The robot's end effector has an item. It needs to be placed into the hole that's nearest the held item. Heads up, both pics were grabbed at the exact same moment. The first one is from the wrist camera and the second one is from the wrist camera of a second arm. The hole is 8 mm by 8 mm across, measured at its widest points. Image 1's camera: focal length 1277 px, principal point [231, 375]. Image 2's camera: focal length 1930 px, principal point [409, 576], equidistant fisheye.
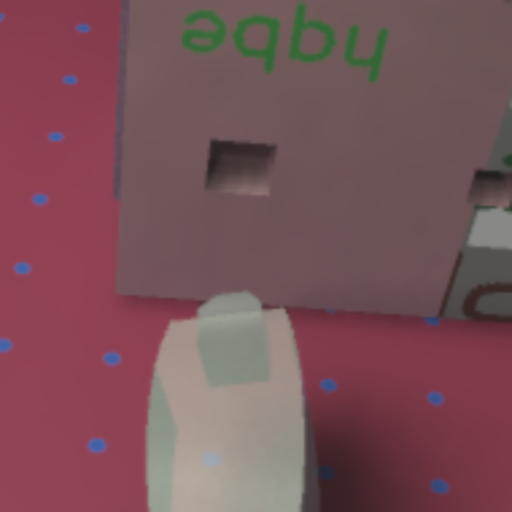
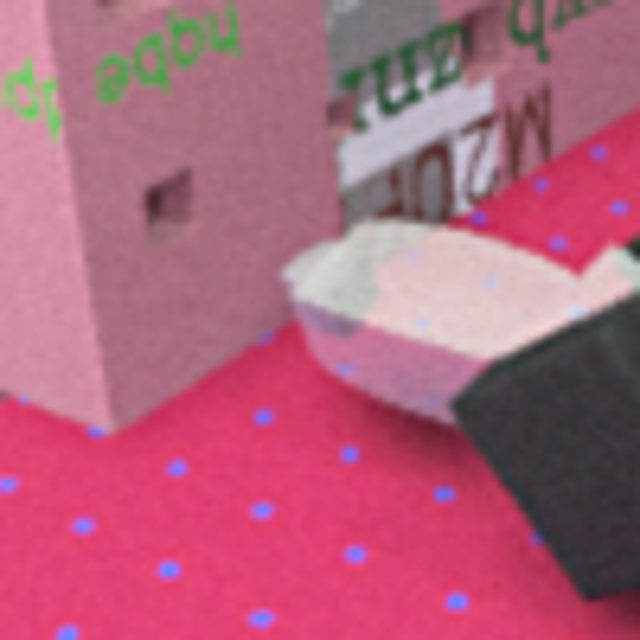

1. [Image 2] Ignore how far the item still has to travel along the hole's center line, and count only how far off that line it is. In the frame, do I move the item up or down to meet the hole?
up
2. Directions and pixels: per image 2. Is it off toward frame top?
No
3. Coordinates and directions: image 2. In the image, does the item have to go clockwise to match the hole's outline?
Yes.
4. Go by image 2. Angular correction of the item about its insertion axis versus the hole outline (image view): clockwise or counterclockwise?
clockwise
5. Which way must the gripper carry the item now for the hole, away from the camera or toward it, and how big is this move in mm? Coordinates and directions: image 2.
Toward the camera, 2.0 mm.
